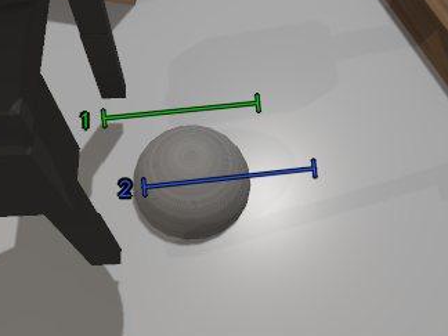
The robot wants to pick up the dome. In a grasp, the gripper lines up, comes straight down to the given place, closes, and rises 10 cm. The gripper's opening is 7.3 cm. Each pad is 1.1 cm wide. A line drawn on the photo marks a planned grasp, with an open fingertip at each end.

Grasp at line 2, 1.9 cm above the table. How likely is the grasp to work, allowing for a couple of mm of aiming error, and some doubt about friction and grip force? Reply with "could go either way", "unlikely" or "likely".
unlikely
